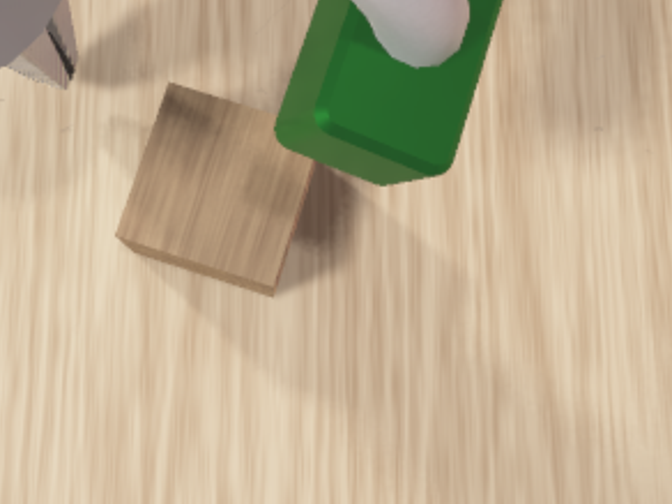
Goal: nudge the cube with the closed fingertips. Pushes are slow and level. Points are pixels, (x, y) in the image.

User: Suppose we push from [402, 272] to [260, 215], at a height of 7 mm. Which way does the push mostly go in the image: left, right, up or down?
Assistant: left

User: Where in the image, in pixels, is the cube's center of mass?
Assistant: [223, 194]

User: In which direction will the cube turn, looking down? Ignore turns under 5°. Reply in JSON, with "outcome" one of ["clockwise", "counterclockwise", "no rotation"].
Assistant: {"outcome": "no rotation"}
